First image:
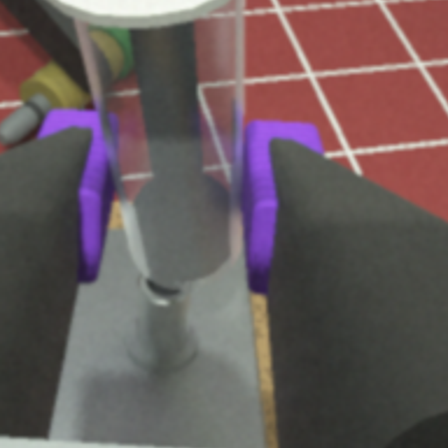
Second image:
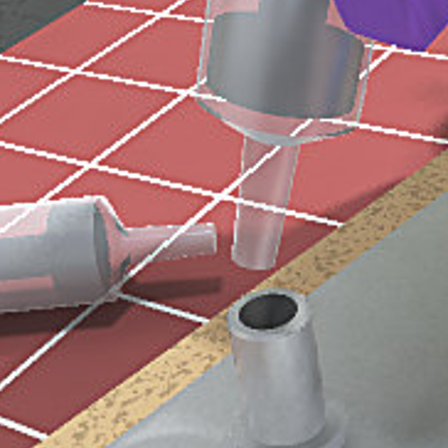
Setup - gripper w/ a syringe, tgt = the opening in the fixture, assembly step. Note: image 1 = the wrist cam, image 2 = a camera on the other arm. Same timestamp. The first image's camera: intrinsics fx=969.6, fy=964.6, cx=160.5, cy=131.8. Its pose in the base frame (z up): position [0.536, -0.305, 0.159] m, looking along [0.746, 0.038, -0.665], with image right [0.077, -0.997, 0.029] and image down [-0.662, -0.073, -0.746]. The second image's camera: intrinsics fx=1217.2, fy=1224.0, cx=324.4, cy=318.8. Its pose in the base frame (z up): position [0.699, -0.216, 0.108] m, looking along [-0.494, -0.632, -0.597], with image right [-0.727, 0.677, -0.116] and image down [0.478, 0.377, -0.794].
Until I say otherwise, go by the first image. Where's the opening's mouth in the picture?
(165, 281)
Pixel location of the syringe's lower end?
(190, 279)
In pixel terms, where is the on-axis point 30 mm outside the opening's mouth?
(171, 150)
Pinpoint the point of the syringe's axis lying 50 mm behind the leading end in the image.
(172, 124)
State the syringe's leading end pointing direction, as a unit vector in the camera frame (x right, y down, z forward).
[0.07, 0.50, 0.86]
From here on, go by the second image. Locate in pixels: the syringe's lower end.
(253, 260)
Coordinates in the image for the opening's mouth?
(268, 311)
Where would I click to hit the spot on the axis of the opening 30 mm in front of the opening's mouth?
(220, 45)
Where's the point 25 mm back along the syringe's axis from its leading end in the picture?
(290, 27)
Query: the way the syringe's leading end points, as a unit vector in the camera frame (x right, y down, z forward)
[-0.17, 0.88, 0.45]
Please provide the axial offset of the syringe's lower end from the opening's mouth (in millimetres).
4 mm
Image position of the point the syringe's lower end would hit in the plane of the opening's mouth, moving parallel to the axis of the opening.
(258, 287)
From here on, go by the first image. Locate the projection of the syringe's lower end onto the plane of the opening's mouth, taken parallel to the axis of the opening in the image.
(189, 293)
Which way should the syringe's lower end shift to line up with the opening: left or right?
left
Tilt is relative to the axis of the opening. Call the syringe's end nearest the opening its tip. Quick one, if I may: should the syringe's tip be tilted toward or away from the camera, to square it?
Toward
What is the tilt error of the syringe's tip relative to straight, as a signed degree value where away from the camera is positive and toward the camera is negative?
+19°
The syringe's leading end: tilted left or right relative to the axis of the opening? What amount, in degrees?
right, 4 deg
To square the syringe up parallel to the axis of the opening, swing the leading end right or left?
left
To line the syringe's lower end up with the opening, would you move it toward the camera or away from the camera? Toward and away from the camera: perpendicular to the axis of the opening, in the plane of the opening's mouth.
away
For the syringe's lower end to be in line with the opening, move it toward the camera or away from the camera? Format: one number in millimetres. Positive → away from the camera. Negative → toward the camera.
2
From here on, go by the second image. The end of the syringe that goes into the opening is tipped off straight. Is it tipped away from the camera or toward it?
toward
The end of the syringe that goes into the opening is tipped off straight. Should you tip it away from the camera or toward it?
away
